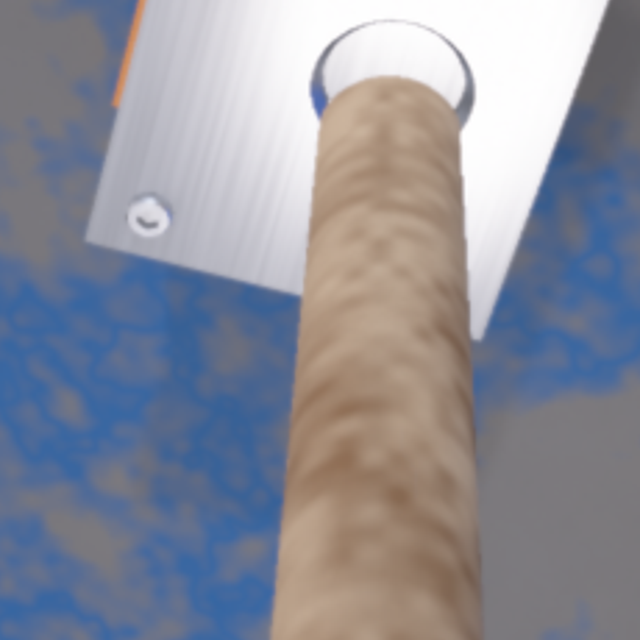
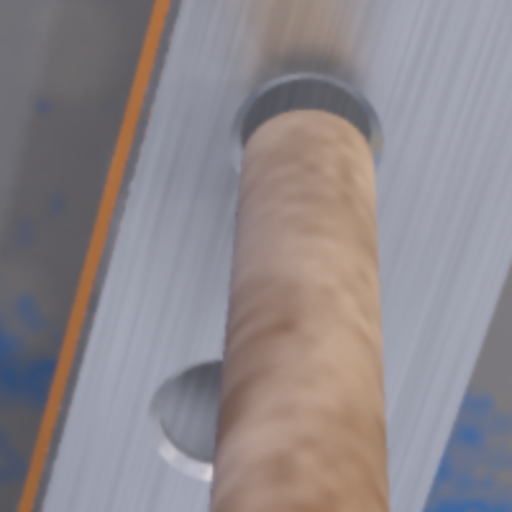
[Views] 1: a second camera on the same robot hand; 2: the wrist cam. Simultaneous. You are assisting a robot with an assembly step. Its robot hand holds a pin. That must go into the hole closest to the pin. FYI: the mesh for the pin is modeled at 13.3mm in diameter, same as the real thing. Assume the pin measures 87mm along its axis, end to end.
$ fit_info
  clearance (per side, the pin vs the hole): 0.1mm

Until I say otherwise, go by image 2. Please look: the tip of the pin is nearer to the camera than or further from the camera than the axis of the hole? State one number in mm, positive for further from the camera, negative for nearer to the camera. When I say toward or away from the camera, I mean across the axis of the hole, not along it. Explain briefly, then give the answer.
Image 2: tip at [307, 168], hole at [306, 143]
Image 1: tip at [389, 138], hole at [392, 91]
Let g be the gap along the axis, d the offset away from image 2's camera, and s the offset to the right in image 2
s ≈ 0.0 mm
In image 2 it looks 2.5 mm out along the axis: 0.48 g + 0.88 d = 2.5
In image 1 it looks 4.2 mm out along the axis: 0.55 g - 0.83 d + 0.07 s = 4.2
Solving: g = 6.5 mm, d = -0.7 mm
=> -0.7

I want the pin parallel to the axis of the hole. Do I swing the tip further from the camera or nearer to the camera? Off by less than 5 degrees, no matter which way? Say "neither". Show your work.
If it were straight, the pin would be seen about 29° from end-on
It's seen about 32° from end-on
Its tail end leans 32 - 29 = 3° further from the camera, so its tip points nearer to the camera
=> neither

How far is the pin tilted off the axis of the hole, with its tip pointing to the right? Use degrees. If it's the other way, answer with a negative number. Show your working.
Tip at [307, 168]
30 mm back along its center line: [302, 362]
If it were straight, that would be at [313, 349]
The difference has a component of 10.7 px to the left
At about 12.11 px/mm, that's 10.7 / 12.11 = 0.9 mm
Its tail end leans asin(0.9 / 30) = 2° that way, so its tip points to the right
=> 2
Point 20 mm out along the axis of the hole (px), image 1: [383, 222]
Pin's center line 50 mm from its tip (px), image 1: [379, 547]
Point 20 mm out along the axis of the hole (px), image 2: [309, 248]
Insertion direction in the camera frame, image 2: [0.00, -0.31, 0.95]
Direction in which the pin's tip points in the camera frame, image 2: [0.02, -0.35, 0.94]
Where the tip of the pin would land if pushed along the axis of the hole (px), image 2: [306, 136]
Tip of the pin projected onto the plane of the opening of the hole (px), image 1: [392, 98]
